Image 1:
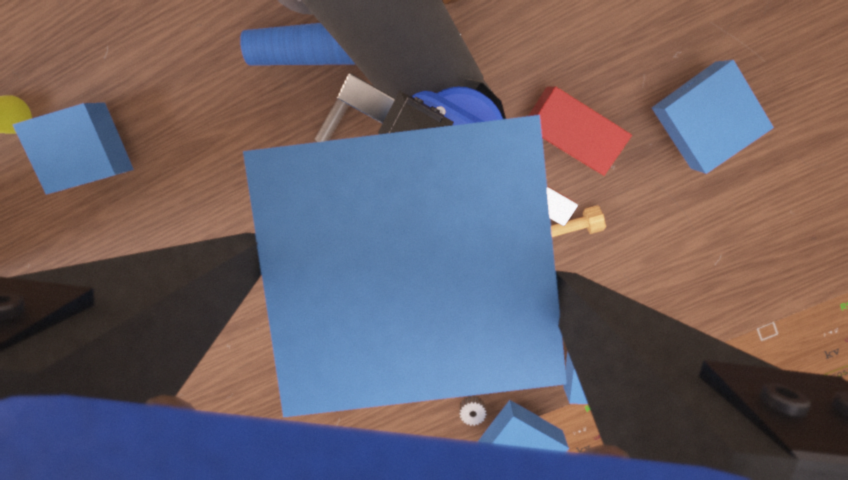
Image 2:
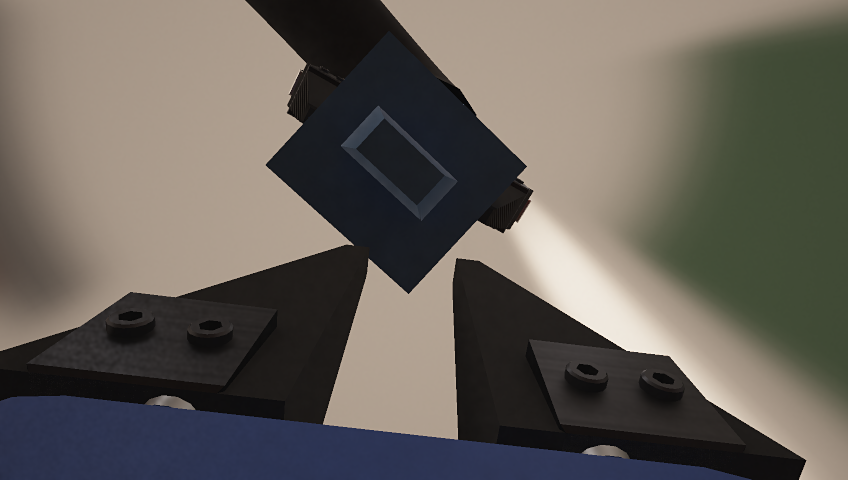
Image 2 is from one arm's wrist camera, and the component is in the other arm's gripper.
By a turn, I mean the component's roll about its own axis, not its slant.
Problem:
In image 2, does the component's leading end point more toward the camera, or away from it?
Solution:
Toward
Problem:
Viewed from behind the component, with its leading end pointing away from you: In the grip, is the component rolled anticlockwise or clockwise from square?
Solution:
Anticlockwise
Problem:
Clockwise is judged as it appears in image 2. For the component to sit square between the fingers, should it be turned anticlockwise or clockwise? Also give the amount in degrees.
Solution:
Anticlockwise, 14°
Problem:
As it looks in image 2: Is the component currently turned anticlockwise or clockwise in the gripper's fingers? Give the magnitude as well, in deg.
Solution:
Clockwise, 14°
